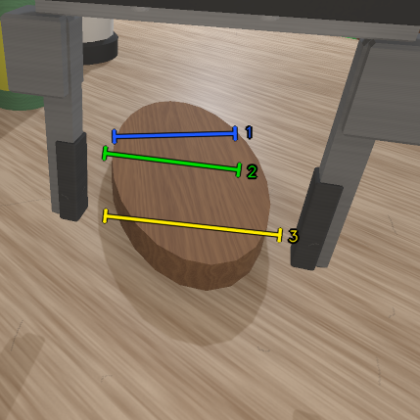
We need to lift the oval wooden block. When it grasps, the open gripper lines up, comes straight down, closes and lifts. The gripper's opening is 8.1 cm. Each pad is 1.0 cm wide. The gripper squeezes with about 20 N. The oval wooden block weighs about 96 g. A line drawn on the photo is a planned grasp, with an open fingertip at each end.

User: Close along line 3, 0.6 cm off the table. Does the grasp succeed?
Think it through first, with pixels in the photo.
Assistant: Open fingertips: (105, 215) and (279, 235)
Way in: clear.
The fingers overlap it by 0.8 cm from their tips.
Width at the pads: 6.8 cm
Once gripped, the pads press on it about 15° from head-on.
Weight: about 96 g
Center of mass: (183, 169), 5.4 cm horizontally from the middle of where it's gripped
The pads can hold that.
Answer: Yes.
